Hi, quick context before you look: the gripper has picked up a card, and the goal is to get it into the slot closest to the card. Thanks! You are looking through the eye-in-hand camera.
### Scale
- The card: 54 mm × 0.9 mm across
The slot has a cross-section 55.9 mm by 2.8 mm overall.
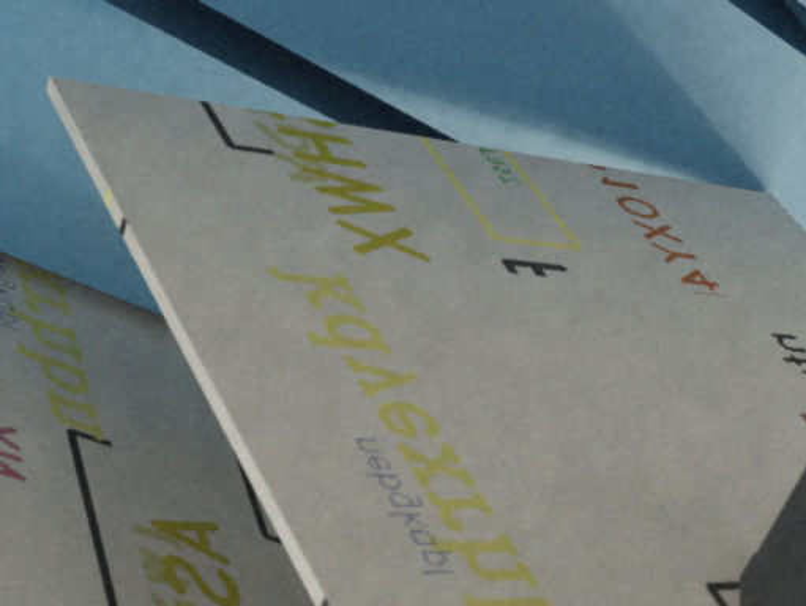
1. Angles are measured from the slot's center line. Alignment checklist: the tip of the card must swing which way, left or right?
right
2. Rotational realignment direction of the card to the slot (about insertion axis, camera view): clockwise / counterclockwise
clockwise
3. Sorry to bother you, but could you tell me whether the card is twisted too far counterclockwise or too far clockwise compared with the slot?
Counterclockwise
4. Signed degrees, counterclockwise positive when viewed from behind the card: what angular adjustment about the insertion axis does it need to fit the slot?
-15
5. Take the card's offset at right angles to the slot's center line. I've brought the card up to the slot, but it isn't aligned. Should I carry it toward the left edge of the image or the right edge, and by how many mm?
The left edge, 1.8 mm
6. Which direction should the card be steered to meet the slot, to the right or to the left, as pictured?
It should be steered to the left.
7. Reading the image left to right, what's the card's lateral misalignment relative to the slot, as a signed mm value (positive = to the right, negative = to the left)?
+1.8 mm
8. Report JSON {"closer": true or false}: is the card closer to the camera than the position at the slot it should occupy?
{"closer": true}
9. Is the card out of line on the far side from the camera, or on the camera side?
On the camera side, 1.6 mm.
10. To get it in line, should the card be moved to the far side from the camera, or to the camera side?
To the far side from the camera, 1.6 mm.
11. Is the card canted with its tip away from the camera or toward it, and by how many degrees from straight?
Tip toward the camera, 5°
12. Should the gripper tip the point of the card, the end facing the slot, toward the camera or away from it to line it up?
Away from it
